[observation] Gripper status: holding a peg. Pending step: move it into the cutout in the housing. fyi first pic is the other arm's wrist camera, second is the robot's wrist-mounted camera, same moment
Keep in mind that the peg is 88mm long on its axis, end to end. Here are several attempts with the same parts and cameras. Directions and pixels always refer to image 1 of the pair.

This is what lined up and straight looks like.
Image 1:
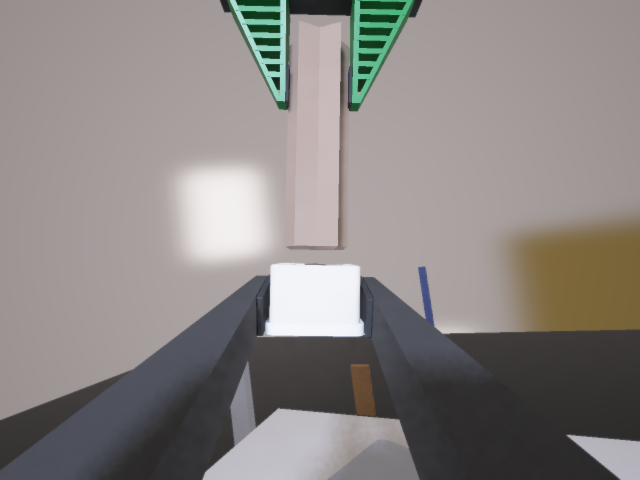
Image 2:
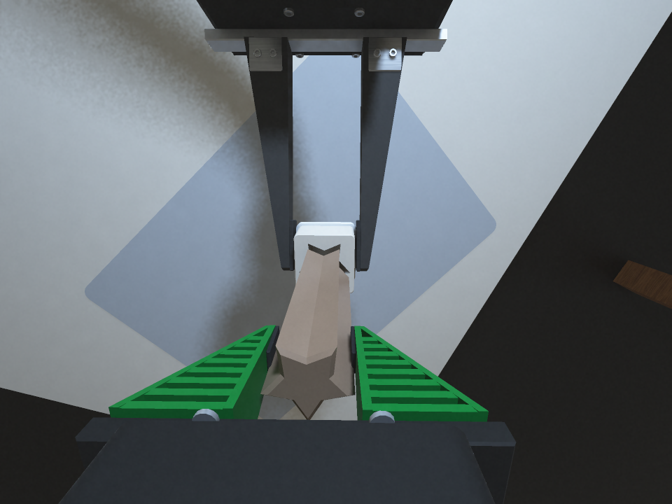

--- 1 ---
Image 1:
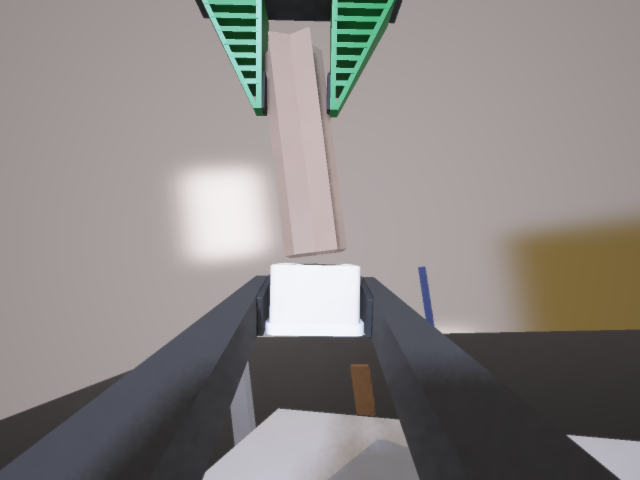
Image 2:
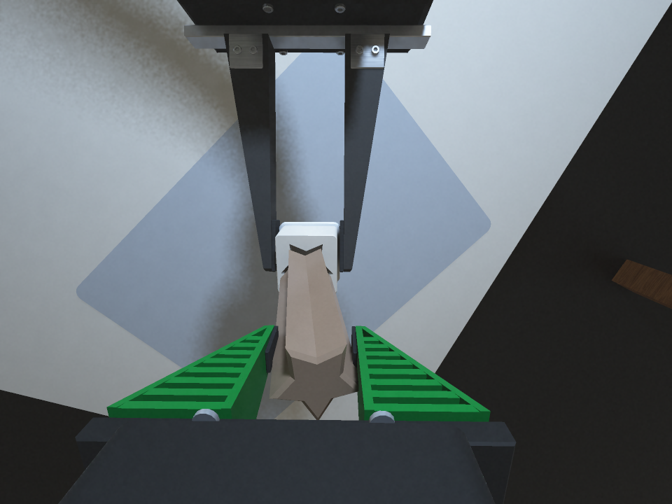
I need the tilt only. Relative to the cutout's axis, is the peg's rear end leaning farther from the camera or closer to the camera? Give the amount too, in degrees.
0°
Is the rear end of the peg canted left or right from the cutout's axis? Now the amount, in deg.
8° left
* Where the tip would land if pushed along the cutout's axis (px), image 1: [316, 264]

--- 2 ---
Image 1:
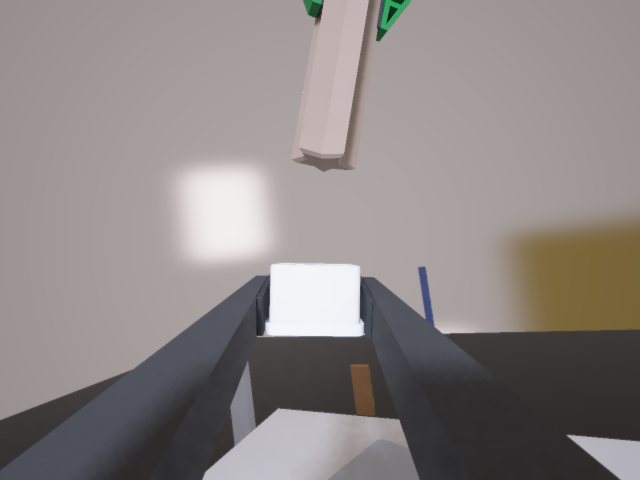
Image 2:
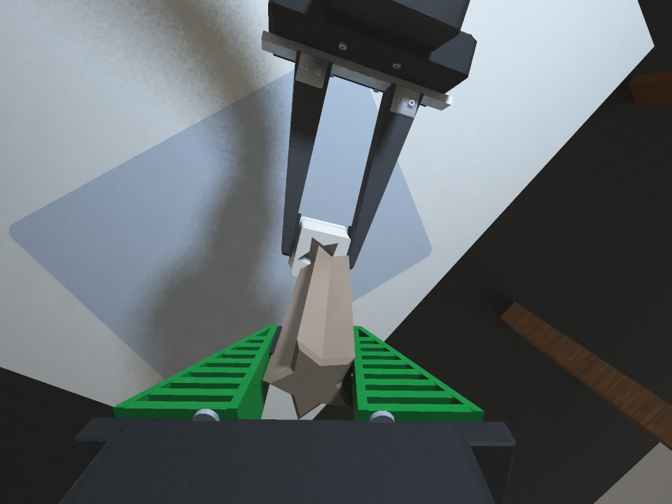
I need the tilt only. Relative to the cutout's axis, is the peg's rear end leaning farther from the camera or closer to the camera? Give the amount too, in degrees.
1° farther
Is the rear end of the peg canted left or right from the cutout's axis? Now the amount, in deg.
8° right
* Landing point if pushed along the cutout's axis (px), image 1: [320, 265]

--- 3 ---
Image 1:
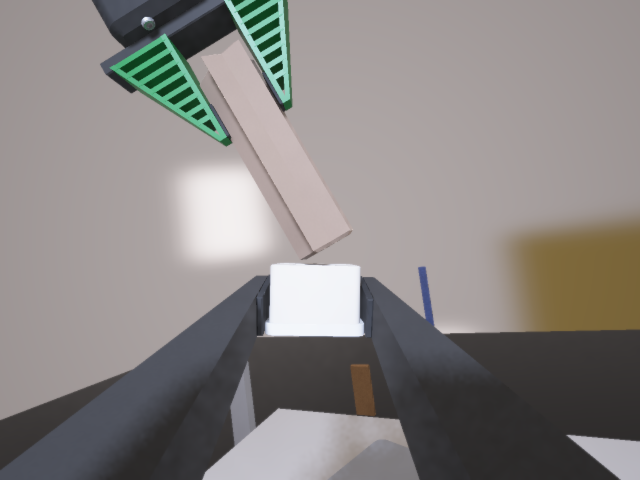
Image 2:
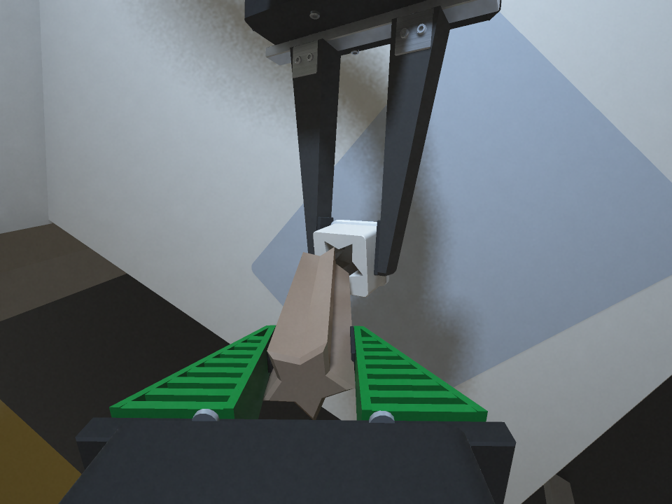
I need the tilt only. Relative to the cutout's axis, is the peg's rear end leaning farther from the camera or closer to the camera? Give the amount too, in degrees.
0°
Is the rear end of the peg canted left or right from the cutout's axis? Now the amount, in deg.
31° left
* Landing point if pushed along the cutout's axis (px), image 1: [329, 264]

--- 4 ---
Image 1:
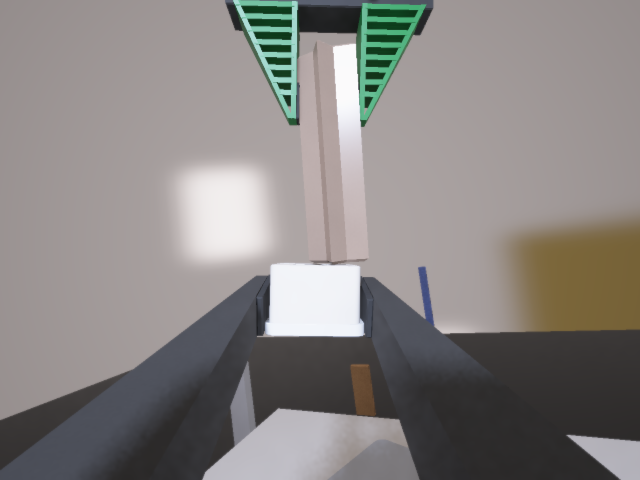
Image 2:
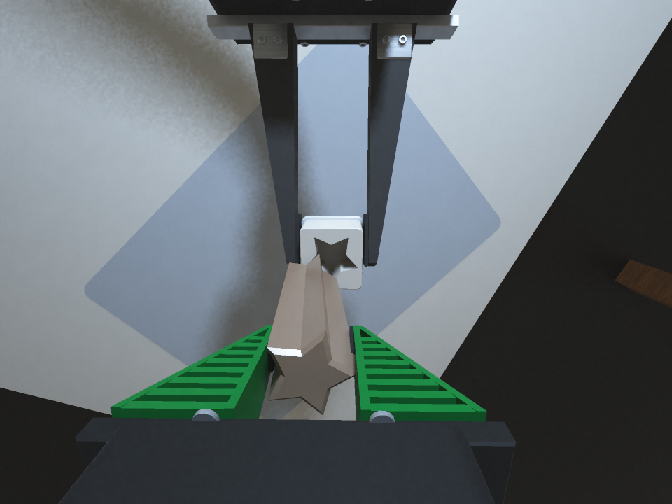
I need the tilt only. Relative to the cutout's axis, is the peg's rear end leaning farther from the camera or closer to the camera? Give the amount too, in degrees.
5° closer
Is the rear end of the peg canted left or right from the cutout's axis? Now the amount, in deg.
5° left
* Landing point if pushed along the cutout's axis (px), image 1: [340, 264]

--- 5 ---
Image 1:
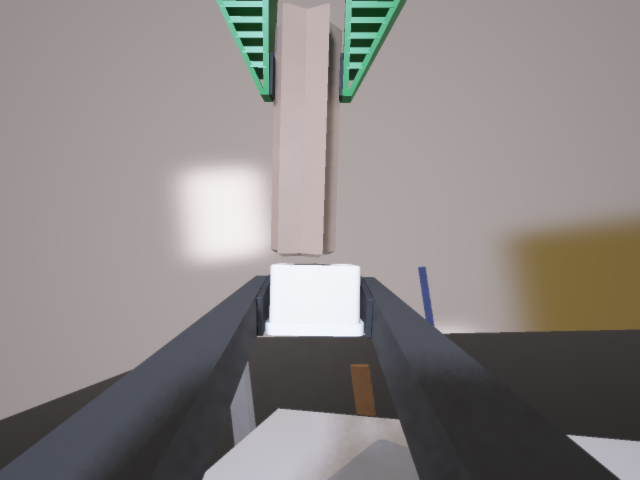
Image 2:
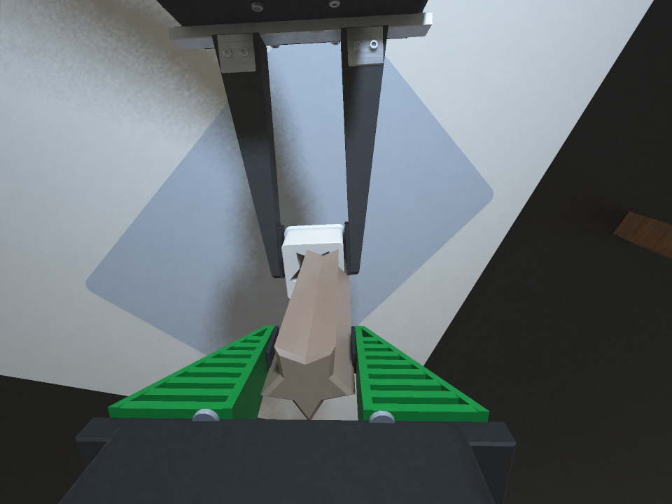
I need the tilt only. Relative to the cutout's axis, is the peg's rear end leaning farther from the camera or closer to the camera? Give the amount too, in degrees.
6° closer
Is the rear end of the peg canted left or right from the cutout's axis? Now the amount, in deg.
0°
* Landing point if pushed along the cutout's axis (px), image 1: [301, 264]
